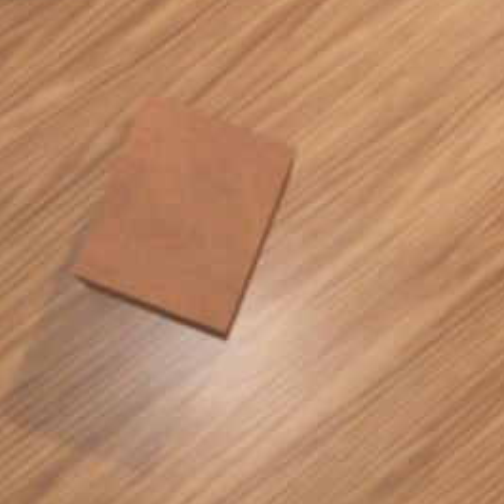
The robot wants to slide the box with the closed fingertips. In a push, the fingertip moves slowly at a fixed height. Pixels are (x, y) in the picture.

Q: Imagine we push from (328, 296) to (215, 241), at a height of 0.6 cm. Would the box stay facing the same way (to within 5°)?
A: Yes
